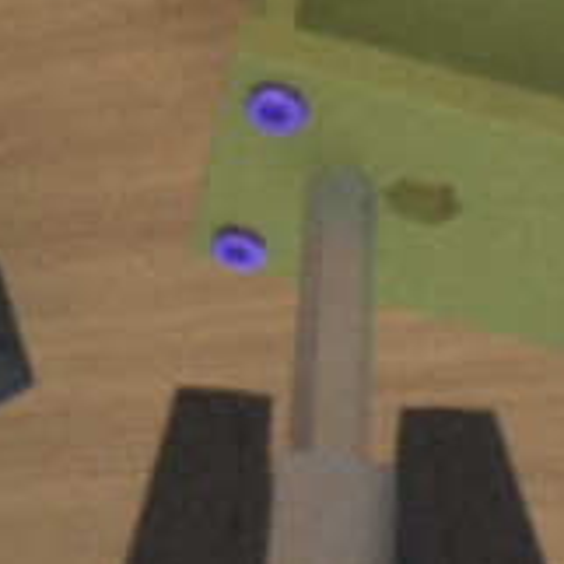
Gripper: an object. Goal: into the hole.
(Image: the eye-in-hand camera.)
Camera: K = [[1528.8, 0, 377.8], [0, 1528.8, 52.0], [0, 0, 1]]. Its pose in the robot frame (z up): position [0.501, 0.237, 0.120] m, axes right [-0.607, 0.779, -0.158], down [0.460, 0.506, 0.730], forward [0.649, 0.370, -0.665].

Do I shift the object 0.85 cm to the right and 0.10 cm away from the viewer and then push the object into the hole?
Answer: No. Swing the object's rear end 8 degrees to the left, pivoting on its tip. Then make that move, and guide it straight in.

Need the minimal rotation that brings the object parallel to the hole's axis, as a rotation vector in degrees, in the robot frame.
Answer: [6, 5, 0]

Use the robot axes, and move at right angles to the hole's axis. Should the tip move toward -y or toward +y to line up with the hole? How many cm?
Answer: +y, 0.78 cm

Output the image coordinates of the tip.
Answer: (341, 185)

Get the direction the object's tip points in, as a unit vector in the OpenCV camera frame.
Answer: [0.02, -0.73, 0.68]

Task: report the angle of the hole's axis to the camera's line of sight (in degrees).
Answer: 53 degrees

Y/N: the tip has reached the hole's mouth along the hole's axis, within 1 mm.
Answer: yes

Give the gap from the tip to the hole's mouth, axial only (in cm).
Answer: 0.09 cm

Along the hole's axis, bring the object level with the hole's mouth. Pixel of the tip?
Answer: (342, 179)

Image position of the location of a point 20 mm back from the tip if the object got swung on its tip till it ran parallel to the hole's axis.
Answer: (304, 352)
